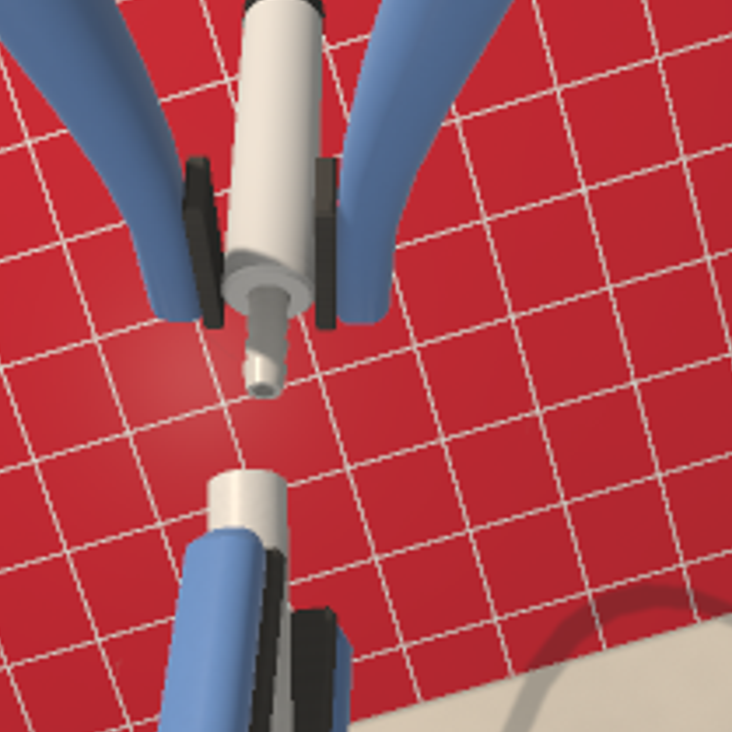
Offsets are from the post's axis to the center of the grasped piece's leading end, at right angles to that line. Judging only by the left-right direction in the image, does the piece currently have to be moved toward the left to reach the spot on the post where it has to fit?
No
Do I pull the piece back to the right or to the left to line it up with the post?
right
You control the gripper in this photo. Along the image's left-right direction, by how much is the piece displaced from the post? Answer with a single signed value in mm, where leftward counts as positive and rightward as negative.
+1.1 mm
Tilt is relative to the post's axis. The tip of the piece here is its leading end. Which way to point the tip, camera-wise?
Away from the camera.
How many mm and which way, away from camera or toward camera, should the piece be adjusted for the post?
1.4 mm toward the camera.
